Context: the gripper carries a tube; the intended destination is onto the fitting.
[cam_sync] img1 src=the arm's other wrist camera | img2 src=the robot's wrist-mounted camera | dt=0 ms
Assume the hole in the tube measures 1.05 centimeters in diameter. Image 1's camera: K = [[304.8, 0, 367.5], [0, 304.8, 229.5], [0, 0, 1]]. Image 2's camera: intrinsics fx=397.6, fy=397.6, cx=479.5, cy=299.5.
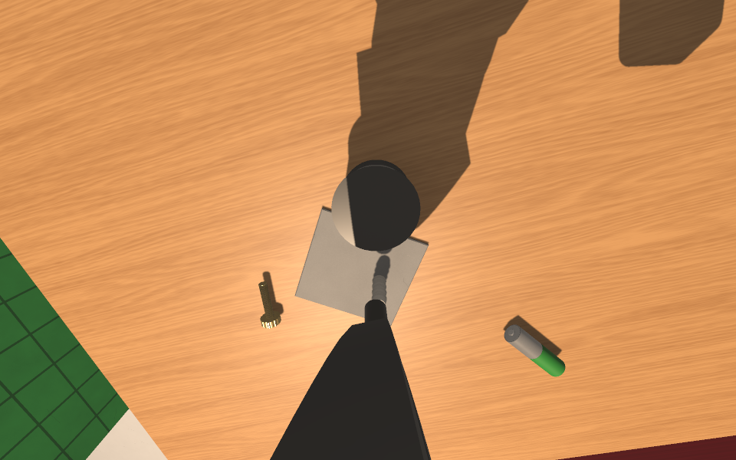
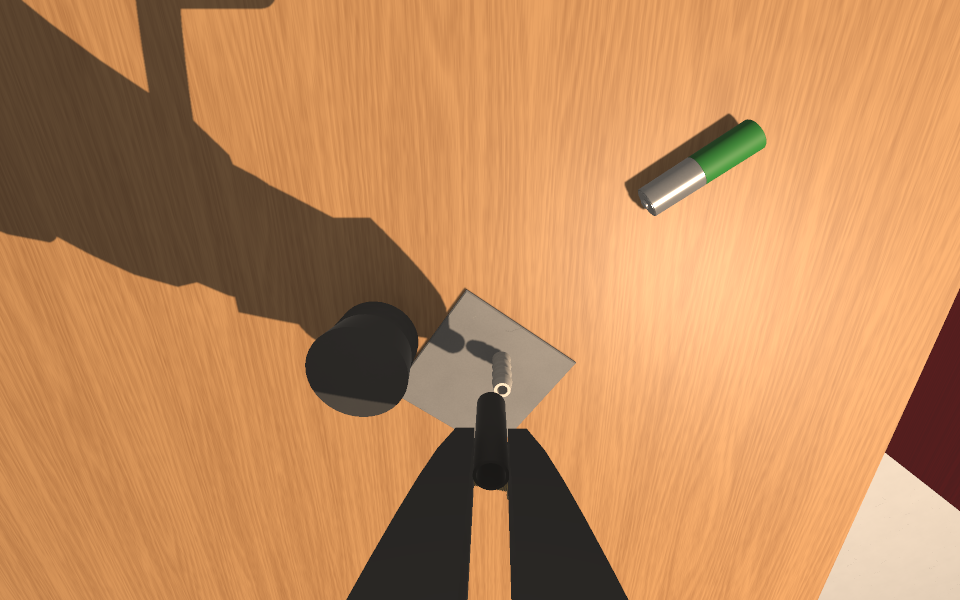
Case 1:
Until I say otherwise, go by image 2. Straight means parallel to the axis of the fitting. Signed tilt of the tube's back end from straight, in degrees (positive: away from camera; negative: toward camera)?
-3°
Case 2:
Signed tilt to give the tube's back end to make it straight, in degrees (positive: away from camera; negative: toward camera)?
+3°
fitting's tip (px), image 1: x=379, y=305
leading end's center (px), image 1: x=375, y=308
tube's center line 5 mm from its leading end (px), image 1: x=375, y=313
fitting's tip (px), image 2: x=502, y=390
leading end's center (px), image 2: x=491, y=403
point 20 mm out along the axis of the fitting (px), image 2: x=503, y=416
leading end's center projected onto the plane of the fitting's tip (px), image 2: x=491, y=391
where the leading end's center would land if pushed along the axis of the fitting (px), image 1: x=375, y=298
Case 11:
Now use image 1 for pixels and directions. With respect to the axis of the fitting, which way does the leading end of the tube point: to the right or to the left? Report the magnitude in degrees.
3° left
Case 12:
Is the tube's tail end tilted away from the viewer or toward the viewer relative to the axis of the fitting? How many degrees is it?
0°
